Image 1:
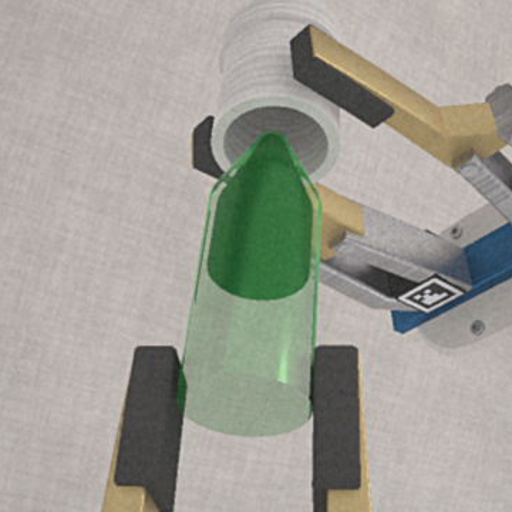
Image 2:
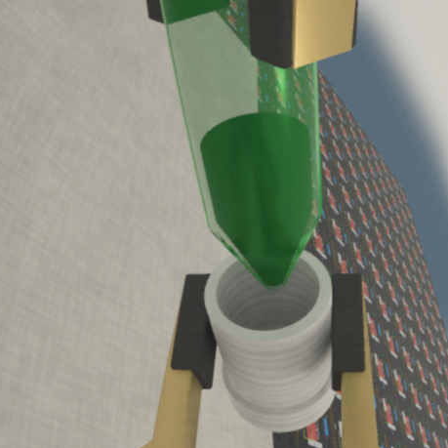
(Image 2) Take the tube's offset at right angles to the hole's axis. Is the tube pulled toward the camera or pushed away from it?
pushed
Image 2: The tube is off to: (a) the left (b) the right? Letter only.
b
